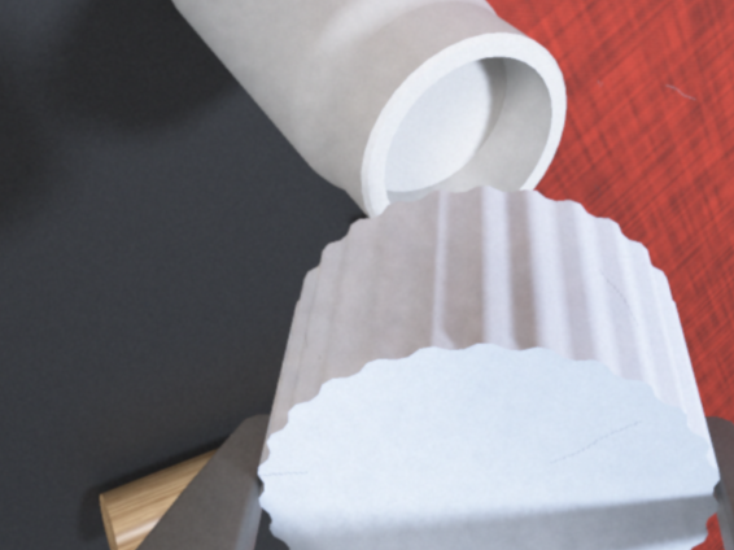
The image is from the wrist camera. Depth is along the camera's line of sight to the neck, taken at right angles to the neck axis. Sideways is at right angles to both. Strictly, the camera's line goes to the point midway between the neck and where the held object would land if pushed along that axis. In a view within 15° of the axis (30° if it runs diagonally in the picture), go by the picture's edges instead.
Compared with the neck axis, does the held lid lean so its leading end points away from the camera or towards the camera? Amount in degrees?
away, 21 deg

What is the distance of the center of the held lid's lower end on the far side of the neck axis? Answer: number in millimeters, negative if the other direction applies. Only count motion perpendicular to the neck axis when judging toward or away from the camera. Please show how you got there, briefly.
Leading end at (484, 336), neck at (472, 147)
Gap along the axis ≈ 41.5 mm
Pushed straight on, it lands at (350, 184)
Its miss has a component of 61.2 px towards the camera
Scale that way ≈ 3.85 px/mm
Offset = 61.2 / 3.85 = 15.9 mm
=> -15.9

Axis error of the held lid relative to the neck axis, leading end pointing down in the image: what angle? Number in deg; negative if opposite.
-28

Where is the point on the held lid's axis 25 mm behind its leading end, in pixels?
(486, 496)

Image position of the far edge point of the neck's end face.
(521, 202)

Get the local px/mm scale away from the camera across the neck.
3.6

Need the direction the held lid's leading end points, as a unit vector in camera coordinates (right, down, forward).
[0.03, -0.53, 0.85]
